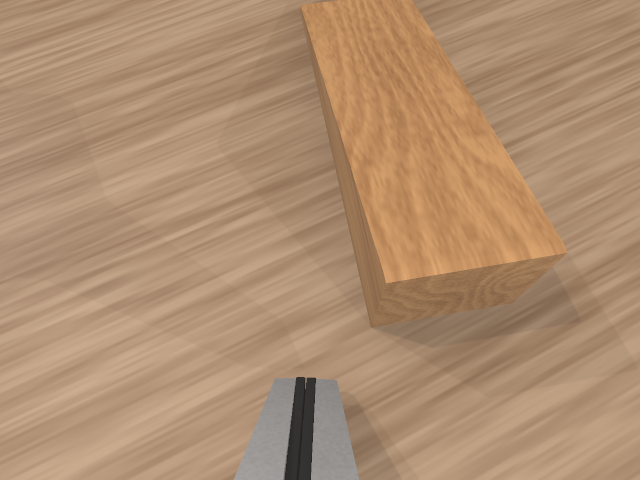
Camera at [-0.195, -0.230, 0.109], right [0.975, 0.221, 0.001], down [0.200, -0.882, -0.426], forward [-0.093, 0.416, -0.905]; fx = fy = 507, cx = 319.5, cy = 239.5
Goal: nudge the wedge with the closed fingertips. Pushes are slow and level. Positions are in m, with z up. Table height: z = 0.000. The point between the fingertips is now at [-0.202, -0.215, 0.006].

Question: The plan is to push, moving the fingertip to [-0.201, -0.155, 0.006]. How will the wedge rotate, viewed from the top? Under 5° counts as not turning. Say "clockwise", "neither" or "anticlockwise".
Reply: neither

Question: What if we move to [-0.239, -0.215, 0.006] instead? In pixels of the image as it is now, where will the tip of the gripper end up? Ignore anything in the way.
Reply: [128, 347]
